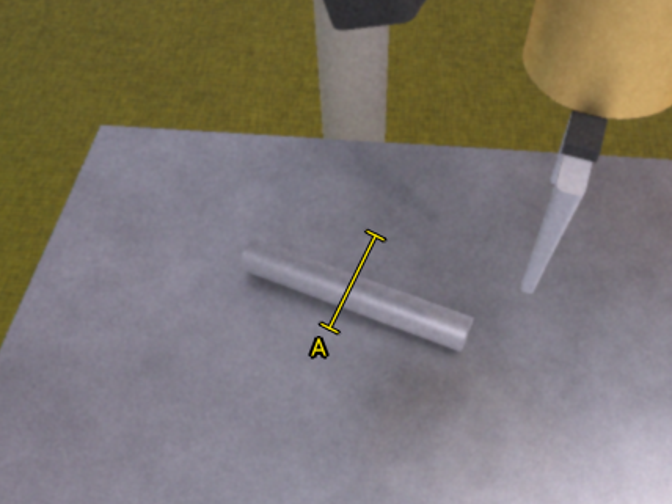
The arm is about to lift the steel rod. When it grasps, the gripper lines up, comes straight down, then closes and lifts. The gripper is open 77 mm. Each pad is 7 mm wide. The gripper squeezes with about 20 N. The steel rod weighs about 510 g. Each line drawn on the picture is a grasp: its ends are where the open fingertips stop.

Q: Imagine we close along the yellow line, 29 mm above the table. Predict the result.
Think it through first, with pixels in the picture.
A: Open fingertips: [329, 328] and [375, 235]
Way in: clear.
Between the pads: nothing. They close 6 mm short of it.
Answer: The fingers miss it, and close on air.
